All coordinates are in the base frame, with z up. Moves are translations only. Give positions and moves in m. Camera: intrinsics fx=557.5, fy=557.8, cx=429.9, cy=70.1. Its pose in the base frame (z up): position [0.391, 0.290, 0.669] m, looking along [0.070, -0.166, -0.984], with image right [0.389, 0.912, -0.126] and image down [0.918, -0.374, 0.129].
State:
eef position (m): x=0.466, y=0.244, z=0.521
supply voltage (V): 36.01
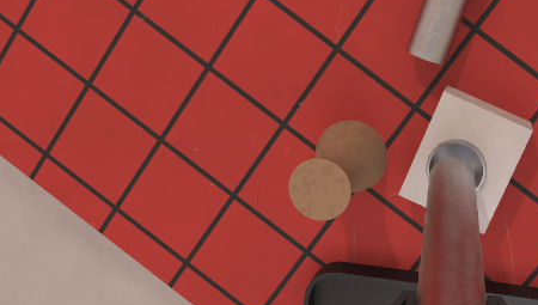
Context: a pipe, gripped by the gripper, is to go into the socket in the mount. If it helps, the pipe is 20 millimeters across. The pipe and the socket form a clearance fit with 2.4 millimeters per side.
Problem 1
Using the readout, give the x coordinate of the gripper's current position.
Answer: 0.466
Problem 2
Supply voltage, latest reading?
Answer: 36.01 V
